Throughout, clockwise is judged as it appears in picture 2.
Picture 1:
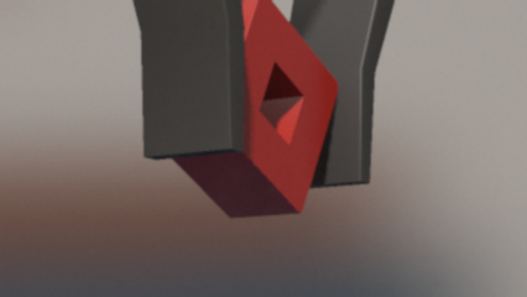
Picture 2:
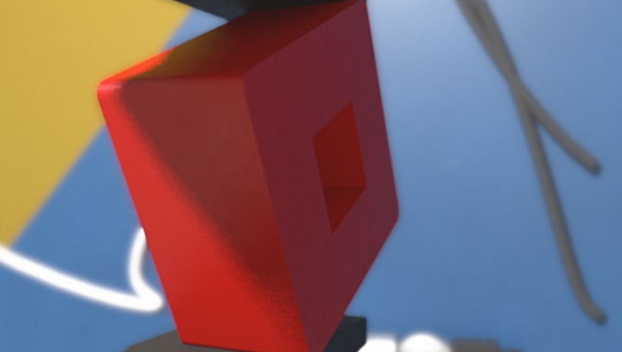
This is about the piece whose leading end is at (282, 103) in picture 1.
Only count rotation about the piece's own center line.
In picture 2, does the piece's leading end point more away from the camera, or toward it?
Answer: away

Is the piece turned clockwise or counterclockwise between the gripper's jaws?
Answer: counterclockwise
